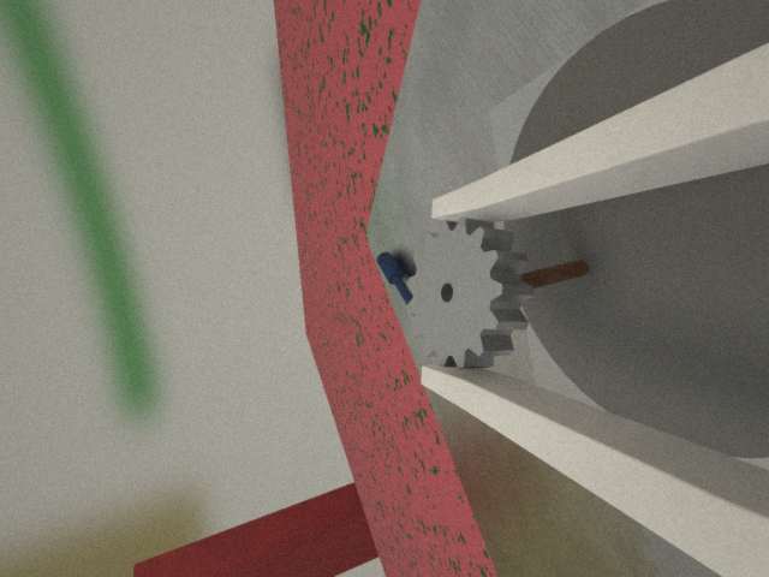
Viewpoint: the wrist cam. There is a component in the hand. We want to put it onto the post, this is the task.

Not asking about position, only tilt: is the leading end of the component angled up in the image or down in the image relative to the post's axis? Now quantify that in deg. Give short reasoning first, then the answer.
Leading end at [475, 294]
10 mm back along its center line: [450, 292]
If it were straight, that would be at [448, 301]
The difference has a component of 7.5 px up in the image
At about 3.16 px/mm, that's 7.5 / 3.16 = 2.4 mm
Its back end leans asin(2.4 / 10) = 14° that way, so its leading end points down in the image
Answer: down, 14°
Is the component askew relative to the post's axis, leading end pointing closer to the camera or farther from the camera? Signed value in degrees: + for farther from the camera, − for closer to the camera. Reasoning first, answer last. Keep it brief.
Leading end at [475, 294]
10 mm back along its center line: [450, 292]
If it were straight, that would be at [448, 301]
The difference has a component of 3.0 px closer to the camera
At about 1.43 px/mm, that's 3.0 / 1.43 = 2.1 mm
Its back end leans asin(2.1 / 10) = 12° that way, so its leading end points farther from the camera
Answer: 12
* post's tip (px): [522, 282]
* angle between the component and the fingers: 90°
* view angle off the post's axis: 54°
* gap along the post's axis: 18.4 mm
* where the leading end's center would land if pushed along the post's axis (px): [522, 282]
